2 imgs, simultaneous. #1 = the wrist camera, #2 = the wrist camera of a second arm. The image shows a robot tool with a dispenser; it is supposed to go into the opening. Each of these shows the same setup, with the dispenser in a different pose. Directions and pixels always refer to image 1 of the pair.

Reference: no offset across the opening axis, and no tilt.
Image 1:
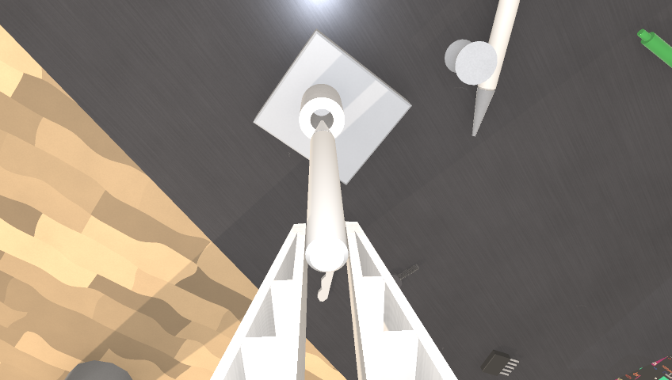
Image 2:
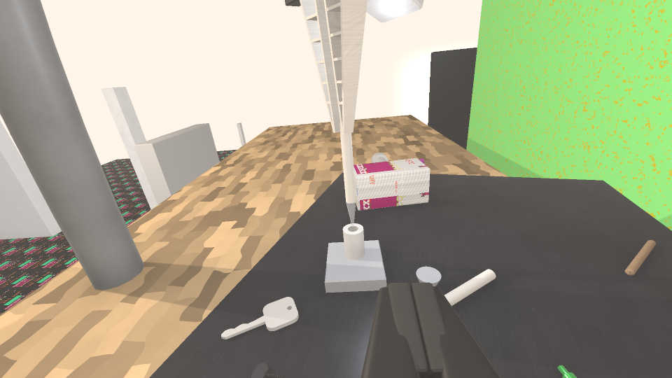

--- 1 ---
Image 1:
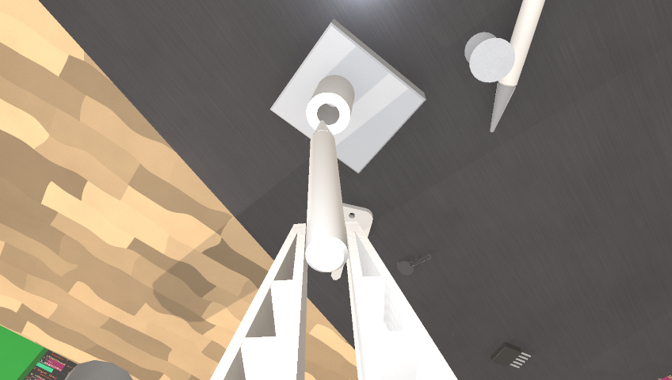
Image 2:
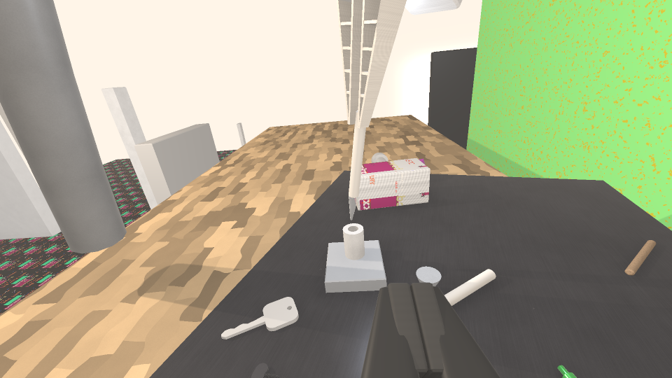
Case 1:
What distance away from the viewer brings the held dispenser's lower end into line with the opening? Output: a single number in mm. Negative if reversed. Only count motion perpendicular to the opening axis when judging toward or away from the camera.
-1
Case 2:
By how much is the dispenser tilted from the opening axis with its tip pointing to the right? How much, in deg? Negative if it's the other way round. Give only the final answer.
-6
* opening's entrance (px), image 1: [328, 114]
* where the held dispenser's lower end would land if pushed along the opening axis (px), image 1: [324, 114]
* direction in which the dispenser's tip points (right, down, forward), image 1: [-0.04, -0.43, 0.90]
